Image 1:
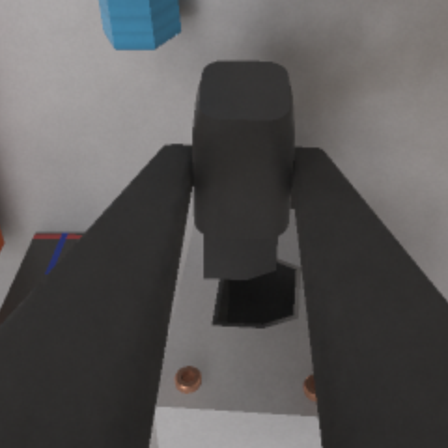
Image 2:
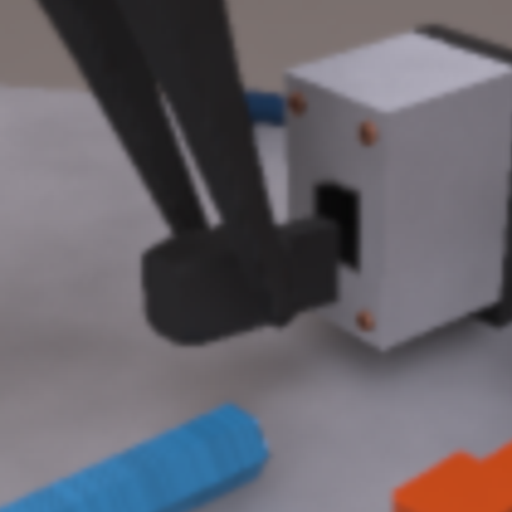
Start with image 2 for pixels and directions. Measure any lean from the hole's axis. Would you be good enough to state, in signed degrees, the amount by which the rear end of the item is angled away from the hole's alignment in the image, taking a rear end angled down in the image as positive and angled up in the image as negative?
-5°
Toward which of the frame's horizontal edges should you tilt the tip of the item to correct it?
Toward the top edge
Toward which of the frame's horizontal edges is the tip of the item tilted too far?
Toward the bottom edge
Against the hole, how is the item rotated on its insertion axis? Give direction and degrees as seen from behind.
Anticlockwise 5°
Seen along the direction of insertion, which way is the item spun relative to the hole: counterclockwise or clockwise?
It's spun counterclockwise.
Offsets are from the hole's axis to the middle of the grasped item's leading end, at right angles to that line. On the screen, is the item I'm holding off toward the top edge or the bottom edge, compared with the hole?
bottom
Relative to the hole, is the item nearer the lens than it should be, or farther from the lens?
Nearer
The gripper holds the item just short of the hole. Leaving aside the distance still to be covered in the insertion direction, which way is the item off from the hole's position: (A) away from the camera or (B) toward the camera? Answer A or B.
B
